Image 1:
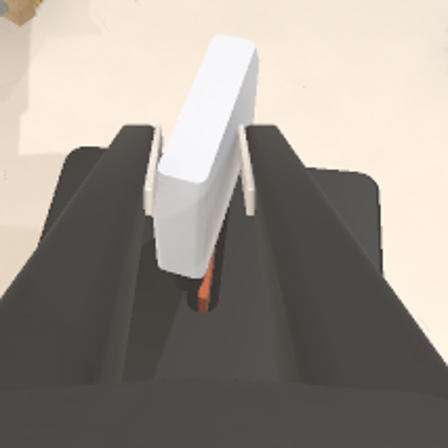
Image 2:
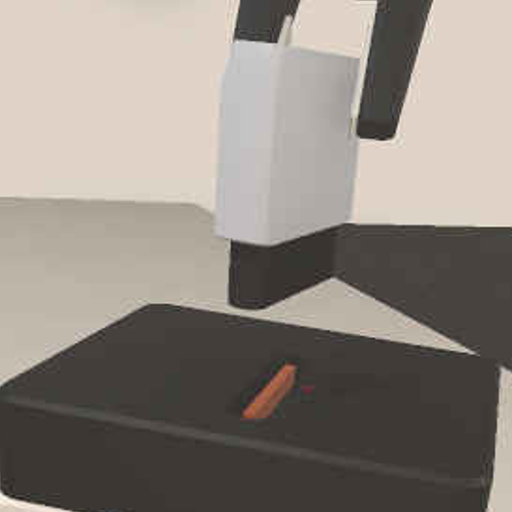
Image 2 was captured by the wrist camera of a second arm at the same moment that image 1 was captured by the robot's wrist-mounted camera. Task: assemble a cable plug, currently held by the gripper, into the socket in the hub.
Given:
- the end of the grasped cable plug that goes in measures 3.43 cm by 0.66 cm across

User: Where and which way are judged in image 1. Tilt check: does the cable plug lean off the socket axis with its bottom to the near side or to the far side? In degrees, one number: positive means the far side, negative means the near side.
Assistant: 0
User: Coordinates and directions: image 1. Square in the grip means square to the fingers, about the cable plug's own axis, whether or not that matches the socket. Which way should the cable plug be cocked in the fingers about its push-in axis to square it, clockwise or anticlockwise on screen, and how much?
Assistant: anticlockwise, 17°
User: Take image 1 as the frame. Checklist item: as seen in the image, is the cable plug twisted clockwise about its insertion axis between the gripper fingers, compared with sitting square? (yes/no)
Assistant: Yes
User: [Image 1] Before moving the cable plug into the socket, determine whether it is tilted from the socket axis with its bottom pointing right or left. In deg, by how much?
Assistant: 0 deg
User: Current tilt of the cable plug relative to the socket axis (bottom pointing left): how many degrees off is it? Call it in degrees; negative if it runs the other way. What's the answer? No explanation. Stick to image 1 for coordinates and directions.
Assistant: 0
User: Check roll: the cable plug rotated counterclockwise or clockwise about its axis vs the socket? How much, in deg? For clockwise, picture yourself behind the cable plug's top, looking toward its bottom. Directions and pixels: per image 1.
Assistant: Clockwise, 10 deg
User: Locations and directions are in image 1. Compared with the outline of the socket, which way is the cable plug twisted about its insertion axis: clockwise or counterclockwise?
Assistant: It's twisted clockwise.
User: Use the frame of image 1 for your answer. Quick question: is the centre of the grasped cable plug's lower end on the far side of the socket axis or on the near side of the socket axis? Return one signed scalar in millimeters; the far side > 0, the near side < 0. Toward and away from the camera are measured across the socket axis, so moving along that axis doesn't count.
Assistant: -4
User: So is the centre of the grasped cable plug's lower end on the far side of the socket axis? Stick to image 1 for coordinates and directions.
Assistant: No
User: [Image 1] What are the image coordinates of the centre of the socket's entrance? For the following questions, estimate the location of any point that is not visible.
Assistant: (209, 242)
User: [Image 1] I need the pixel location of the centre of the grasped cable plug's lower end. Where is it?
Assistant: (208, 220)
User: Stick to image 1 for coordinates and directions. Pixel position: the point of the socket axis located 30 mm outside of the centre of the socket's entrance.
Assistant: (210, 169)
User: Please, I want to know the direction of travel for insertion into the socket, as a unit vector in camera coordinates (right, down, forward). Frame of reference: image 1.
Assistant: [0.01, 0.63, 0.77]
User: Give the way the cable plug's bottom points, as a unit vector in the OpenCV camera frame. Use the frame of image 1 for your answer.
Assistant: [0.00, 0.63, 0.77]
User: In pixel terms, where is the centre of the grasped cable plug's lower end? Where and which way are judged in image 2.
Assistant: (284, 289)
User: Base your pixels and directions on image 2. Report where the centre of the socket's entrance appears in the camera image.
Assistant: (271, 383)
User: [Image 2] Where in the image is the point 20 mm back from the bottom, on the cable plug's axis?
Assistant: (293, 172)
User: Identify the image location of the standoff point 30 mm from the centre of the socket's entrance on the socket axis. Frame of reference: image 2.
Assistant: (285, 214)
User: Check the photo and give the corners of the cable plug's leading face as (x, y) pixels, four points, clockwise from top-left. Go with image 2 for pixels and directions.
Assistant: (221, 305), (306, 270), (337, 276), (257, 312)
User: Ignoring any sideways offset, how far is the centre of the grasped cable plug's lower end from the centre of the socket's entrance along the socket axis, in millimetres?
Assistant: 16 mm
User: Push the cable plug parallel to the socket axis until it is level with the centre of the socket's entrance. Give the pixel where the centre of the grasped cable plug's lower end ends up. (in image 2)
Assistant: (277, 377)
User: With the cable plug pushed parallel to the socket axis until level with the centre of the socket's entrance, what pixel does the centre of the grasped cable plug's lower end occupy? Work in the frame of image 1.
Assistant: (207, 257)
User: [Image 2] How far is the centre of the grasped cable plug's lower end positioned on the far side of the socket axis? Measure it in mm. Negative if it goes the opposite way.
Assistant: 4
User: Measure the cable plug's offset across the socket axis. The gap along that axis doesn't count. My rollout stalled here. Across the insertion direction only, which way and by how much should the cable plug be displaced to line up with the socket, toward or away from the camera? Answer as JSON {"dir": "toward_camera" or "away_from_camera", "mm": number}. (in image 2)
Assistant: {"dir": "toward_camera", "mm": 4}
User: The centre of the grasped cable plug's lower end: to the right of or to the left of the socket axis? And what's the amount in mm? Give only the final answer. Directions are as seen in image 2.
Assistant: Right, 1 mm
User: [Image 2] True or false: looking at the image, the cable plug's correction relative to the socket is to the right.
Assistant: False
